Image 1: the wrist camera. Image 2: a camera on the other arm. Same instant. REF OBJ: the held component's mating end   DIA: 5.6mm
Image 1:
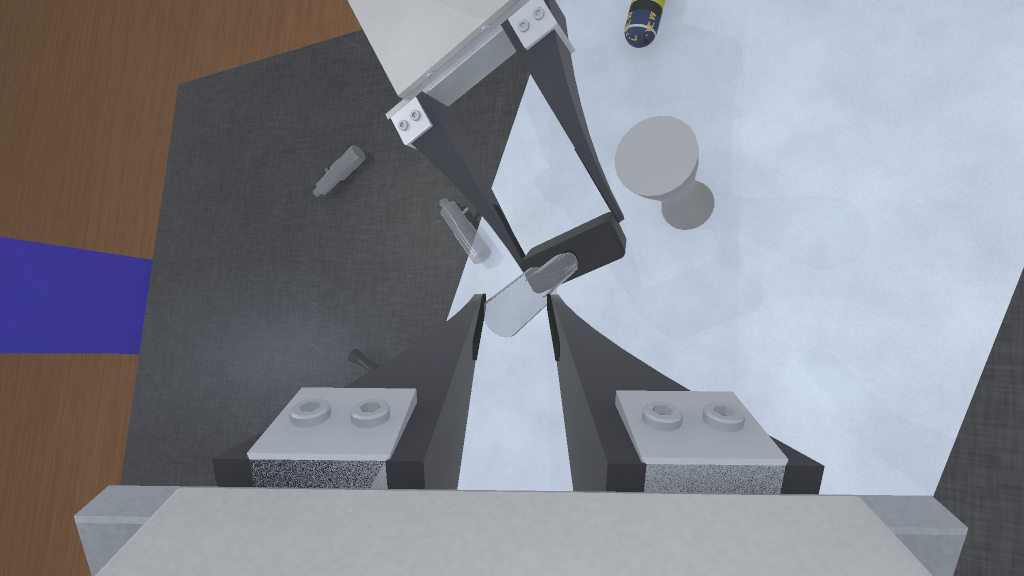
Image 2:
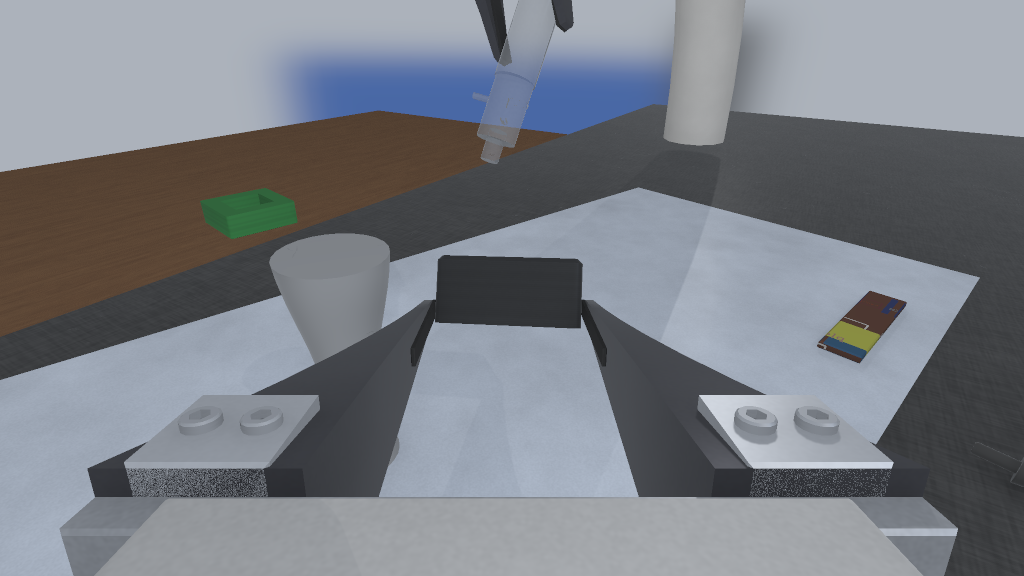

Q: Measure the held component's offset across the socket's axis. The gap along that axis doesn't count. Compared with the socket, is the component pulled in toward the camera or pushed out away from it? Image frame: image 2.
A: Pulled in
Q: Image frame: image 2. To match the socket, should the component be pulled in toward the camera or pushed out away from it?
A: Pushed out
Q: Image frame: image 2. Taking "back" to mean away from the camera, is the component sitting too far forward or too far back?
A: too far forward
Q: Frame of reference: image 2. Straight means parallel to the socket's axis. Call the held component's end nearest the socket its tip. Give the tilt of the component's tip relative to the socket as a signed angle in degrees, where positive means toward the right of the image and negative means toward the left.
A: -16°
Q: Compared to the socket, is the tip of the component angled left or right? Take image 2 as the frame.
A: Left.
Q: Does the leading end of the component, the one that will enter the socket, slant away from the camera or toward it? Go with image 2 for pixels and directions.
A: away
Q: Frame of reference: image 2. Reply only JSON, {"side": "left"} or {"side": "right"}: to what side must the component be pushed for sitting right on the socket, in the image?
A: {"side": "right"}
